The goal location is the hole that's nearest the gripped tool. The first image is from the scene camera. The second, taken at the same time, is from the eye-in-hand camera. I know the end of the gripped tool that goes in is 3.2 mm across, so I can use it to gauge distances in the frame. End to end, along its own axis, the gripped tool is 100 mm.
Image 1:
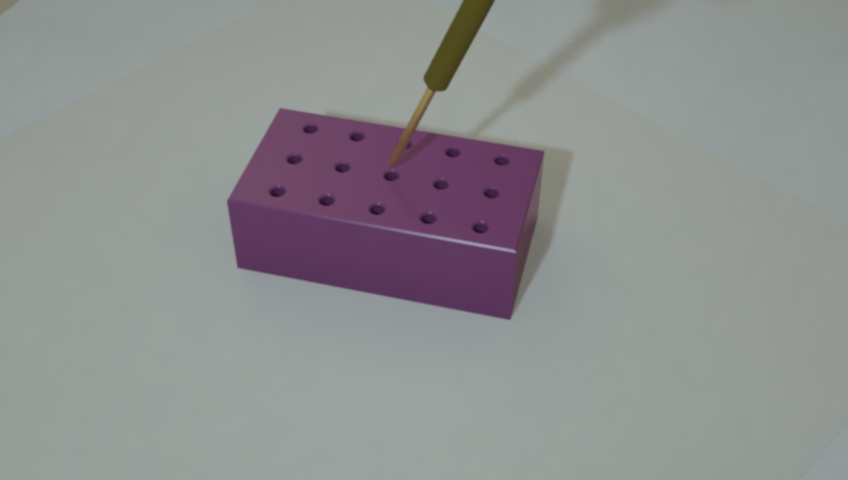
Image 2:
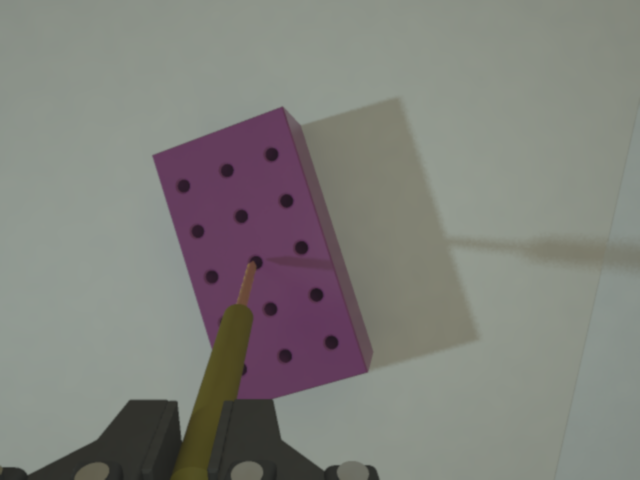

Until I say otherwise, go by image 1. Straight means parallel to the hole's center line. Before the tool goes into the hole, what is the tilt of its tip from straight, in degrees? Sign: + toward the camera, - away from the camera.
-3°

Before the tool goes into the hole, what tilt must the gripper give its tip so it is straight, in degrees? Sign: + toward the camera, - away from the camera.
+3°

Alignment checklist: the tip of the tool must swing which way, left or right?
right

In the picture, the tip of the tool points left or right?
left

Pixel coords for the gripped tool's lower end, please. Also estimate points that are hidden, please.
[389, 167]

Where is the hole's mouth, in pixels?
[391, 175]

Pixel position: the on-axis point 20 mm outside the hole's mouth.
[390, 128]

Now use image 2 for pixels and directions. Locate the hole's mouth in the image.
[255, 262]

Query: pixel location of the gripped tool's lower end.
[253, 261]

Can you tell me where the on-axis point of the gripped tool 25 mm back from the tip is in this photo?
[244, 293]

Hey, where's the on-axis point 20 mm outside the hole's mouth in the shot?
[237, 265]

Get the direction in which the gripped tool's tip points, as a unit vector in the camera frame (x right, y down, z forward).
[-0.02, -0.35, 0.94]

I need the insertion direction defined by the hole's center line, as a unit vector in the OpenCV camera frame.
[0.16, -0.01, 0.99]

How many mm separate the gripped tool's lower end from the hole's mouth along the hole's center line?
3.1 mm

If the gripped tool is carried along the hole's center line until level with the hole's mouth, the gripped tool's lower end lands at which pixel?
[255, 261]

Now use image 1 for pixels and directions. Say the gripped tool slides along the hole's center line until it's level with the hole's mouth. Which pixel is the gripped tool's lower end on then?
[390, 174]

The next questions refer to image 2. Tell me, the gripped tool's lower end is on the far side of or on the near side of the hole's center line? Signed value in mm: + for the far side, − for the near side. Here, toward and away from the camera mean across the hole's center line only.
-0.1
